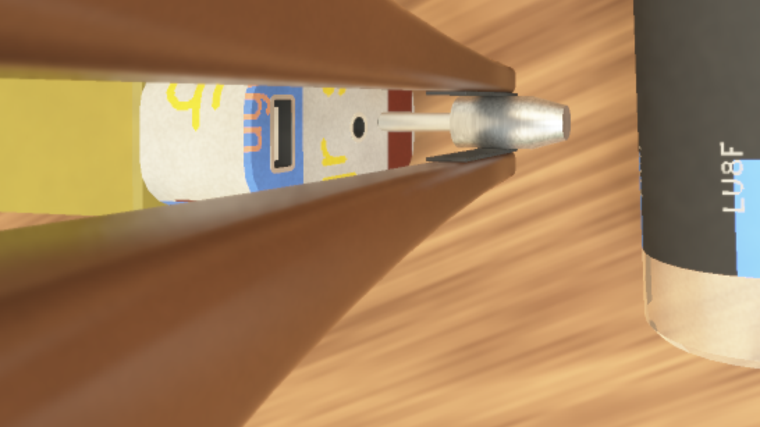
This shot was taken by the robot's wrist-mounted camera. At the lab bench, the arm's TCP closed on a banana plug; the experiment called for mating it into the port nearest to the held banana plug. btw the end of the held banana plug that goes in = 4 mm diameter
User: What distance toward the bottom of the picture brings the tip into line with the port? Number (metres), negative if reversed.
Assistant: 0.0013

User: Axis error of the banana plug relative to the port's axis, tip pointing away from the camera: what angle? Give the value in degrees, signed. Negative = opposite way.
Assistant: -1

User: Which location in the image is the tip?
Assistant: (380, 121)

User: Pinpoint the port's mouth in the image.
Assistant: (358, 127)

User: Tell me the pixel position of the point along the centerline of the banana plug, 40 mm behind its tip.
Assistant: (563, 122)

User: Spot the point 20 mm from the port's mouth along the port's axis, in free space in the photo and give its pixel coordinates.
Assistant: (445, 128)

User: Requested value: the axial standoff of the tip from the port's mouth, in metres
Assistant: 0.0059 m

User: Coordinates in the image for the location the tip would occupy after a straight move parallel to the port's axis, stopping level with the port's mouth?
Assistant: (355, 121)

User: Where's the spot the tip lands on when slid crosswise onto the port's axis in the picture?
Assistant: (383, 127)

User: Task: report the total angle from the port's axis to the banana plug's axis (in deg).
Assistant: 1°

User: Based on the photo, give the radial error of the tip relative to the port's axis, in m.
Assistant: 0.0018 m
